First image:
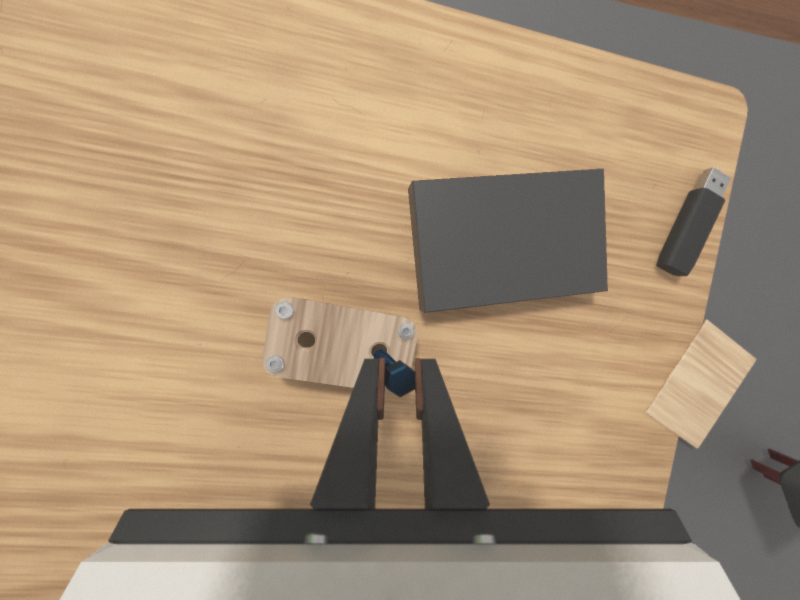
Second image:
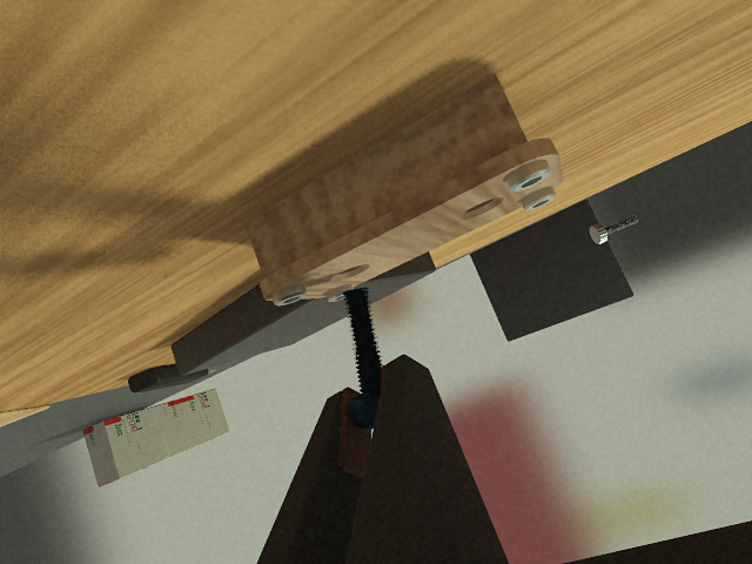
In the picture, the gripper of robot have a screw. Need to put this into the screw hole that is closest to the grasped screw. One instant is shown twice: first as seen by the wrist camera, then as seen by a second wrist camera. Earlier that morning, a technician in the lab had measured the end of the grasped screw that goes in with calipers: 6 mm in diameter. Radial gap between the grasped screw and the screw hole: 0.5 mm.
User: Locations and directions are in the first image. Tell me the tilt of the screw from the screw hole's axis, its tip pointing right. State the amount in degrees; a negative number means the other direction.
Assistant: -11

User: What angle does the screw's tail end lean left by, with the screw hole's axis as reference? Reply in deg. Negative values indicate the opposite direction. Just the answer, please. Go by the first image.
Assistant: -11

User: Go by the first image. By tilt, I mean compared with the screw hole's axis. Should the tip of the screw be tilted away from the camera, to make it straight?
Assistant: Yes
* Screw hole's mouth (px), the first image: (379,352)
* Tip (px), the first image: (380,355)
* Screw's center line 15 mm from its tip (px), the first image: (391,368)
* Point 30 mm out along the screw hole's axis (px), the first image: (385,376)
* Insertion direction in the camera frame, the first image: [-0.13, -0.08, 0.99]
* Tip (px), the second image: (355,289)
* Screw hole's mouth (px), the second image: (350,273)
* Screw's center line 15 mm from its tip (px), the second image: (368,360)
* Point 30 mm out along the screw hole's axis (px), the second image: (402,408)
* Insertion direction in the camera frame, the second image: [-0.36, -0.92, 0.16]
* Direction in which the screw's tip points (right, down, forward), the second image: [-0.18, -0.98, 0.09]
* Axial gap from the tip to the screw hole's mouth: 3.8 mm
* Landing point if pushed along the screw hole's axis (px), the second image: (349,273)
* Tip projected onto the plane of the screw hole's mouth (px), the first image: (379,353)
